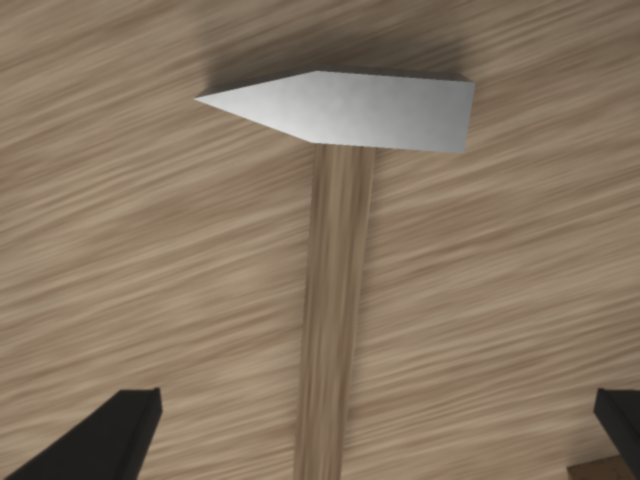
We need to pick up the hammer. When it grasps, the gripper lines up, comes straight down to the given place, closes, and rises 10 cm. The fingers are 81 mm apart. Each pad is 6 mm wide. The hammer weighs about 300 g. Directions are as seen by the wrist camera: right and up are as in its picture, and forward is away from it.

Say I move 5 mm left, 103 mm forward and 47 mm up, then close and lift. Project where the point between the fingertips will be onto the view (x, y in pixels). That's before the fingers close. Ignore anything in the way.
[336, 192]

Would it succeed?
Yes
